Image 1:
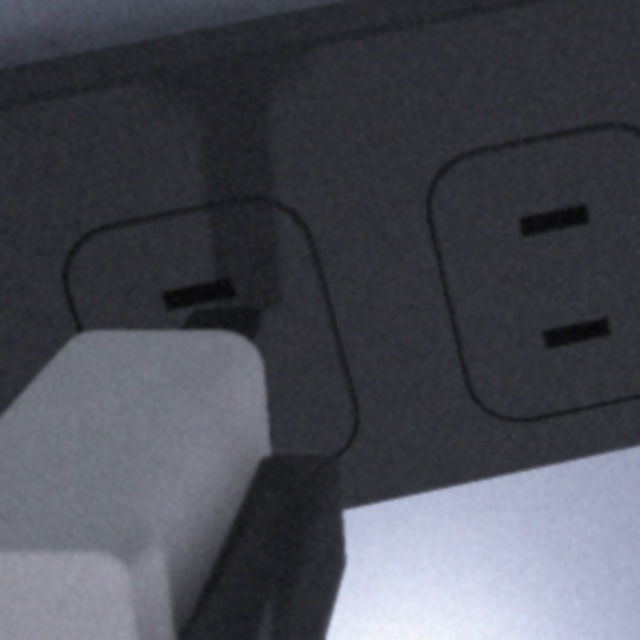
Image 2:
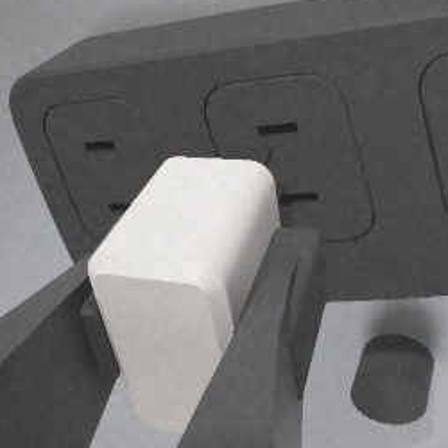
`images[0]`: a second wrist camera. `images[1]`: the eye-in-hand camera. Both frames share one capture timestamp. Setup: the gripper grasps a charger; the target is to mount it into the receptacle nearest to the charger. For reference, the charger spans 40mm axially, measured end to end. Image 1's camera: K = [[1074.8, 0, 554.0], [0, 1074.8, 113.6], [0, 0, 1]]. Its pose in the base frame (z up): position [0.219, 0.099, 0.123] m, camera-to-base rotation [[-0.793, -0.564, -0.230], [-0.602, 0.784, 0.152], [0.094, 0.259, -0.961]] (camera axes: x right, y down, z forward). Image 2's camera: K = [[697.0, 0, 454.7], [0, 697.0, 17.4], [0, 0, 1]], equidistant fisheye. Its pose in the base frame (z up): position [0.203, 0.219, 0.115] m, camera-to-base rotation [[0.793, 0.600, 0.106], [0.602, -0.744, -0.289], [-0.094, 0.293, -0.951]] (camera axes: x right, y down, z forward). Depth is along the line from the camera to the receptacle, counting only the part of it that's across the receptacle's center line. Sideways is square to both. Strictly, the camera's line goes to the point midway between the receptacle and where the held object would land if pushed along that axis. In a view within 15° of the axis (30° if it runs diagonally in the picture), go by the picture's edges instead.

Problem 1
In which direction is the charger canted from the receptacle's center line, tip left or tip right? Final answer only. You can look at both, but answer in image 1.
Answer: Right
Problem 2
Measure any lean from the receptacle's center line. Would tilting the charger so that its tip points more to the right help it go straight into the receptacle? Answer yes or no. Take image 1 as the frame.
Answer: no
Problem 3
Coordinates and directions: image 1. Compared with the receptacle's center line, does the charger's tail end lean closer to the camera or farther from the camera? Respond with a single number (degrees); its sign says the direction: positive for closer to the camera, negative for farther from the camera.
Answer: -3
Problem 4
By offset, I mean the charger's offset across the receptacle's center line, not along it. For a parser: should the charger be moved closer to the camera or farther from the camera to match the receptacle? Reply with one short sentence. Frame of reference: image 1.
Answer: It should be moved farther from the camera.
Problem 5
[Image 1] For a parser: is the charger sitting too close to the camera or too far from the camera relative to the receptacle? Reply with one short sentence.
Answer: It is too close to the camera.
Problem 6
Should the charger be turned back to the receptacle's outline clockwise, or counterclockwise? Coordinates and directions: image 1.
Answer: counterclockwise
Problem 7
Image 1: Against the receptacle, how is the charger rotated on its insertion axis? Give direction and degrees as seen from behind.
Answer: Clockwise 10°
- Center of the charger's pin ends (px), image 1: (235, 374)
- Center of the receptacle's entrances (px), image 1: (215, 351)
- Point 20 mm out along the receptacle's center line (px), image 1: (165, 465)
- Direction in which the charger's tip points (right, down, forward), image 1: [0.00, -0.28, 0.96]
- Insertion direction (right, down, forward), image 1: [-0.09, -0.26, 0.96]
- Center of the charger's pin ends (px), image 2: (258, 185)
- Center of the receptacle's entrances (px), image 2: (288, 165)
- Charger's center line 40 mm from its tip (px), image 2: (171, 362)
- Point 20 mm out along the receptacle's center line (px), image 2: (244, 235)
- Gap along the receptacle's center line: 6.0 mm
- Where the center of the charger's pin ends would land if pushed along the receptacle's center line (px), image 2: (270, 167)
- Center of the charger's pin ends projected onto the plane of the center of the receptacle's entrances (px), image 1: (246, 345)
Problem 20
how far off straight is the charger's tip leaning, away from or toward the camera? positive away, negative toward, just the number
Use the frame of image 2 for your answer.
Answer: +4°
